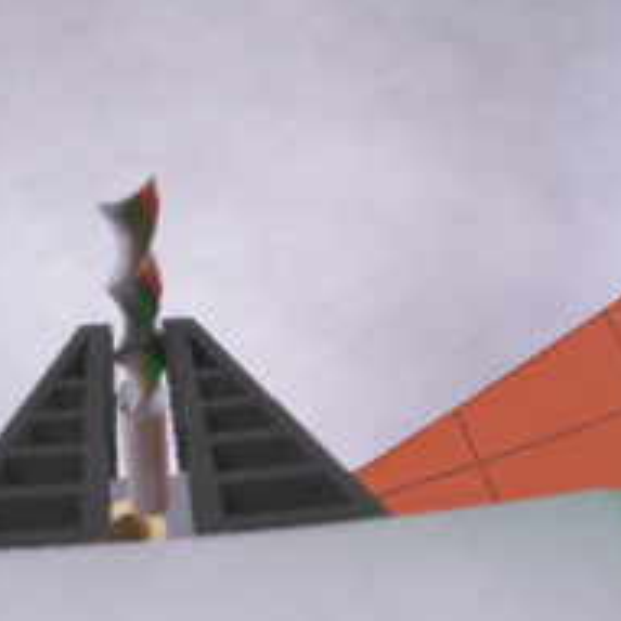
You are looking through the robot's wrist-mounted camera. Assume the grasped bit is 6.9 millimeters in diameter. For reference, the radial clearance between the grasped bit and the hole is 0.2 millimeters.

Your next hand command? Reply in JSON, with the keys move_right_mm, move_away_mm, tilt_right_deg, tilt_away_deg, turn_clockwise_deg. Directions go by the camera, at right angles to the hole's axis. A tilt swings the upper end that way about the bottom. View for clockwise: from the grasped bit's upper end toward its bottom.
{"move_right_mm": -3.9, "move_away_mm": -0.7, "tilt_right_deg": 0, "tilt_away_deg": 3, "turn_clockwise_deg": 0}
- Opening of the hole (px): (130, 532)
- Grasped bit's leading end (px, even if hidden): (149, 500)
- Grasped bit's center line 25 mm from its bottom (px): (144, 439)
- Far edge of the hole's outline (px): (128, 513)
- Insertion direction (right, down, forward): [0.01, 0.67, 0.74]
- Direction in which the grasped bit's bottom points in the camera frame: [0.00, 0.64, 0.77]
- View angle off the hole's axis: 23°
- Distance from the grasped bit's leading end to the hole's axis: 0.0040 m
